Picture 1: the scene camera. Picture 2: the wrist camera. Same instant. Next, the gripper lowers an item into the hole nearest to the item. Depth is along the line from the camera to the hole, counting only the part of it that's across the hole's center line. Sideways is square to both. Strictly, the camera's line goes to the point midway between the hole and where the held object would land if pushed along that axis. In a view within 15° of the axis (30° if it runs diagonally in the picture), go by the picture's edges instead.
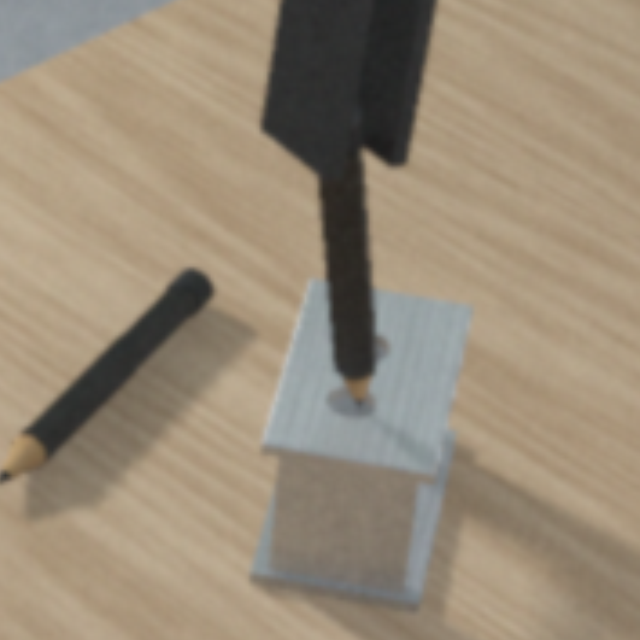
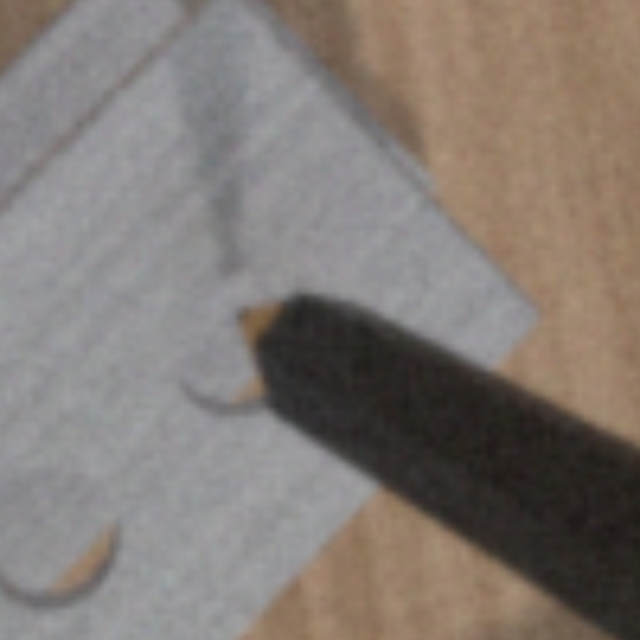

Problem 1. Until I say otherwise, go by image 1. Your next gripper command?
Swing the item's tail end 7° to the right and 13° further from the camera, pivoting on its leading end. Shift the item 2 mm to the left and 2 mm further from the camera. Then slide it straight in.
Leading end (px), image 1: (359, 404)
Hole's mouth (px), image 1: (351, 402)
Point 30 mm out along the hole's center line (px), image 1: (364, 286)
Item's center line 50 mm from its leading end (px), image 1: (346, 244)
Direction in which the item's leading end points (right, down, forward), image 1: [0.14, 0.68, 0.72]
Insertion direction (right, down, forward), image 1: [-0.01, 0.82, 0.57]
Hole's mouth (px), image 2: (237, 346)
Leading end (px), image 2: (241, 315)
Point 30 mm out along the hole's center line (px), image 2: (308, 513)
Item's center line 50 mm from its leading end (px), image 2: (586, 515)
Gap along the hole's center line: 1 mm
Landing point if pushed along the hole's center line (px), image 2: (239, 310)
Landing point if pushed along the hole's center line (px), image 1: (359, 409)
